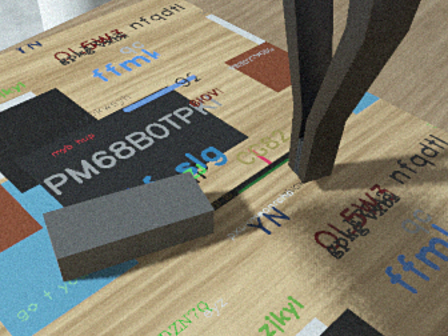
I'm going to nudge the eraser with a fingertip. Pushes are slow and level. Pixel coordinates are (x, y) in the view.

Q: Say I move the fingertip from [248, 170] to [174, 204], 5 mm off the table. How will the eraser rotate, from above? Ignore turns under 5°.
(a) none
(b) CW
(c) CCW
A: a
